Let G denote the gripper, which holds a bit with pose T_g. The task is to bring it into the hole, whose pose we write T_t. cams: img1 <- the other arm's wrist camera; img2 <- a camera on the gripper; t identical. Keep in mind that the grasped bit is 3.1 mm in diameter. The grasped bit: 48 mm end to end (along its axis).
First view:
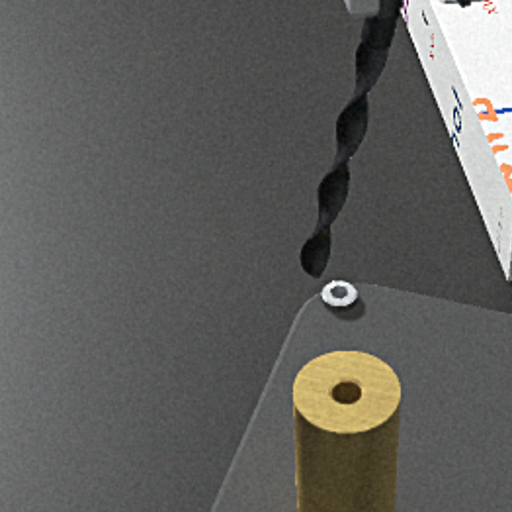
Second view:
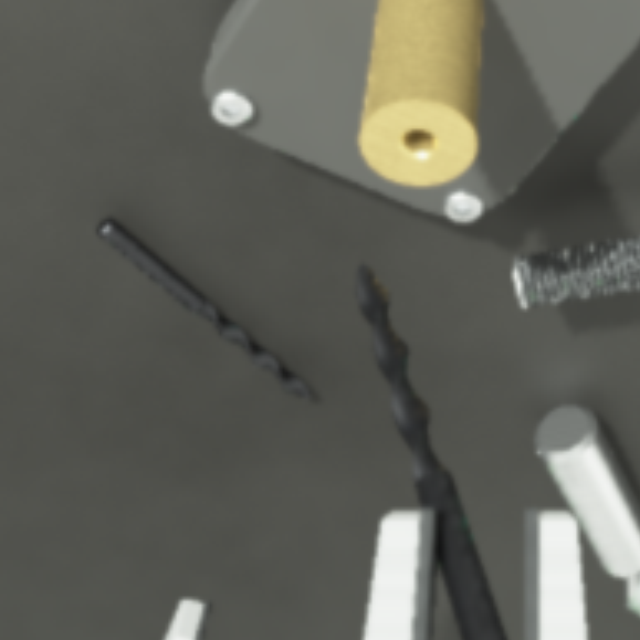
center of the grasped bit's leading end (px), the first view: (310, 270)
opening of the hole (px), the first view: (346, 390)
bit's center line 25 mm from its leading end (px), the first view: (370, 58)
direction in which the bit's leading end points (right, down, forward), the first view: [-0.30, 0.78, 0.54]
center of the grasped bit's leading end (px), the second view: (366, 275)
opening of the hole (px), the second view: (418, 143)
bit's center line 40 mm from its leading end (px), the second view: (478, 619)
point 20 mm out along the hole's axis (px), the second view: (405, 287)
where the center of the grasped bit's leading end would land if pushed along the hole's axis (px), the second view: (383, 135)
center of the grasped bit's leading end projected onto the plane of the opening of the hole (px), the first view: (313, 389)

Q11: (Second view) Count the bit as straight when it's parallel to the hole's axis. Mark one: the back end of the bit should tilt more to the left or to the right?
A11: left

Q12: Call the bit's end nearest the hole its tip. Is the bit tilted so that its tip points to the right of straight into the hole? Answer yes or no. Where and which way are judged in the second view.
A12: no

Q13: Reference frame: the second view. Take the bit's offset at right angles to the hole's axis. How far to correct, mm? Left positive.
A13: -4 mm

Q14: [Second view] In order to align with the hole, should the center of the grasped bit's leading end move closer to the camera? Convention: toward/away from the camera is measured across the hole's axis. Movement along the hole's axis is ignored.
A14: no

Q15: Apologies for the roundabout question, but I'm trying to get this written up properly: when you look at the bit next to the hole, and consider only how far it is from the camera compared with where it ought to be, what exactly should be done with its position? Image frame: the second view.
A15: Move it farther from the camera

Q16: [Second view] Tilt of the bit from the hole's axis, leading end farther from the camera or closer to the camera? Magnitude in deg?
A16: farther, 11.5°
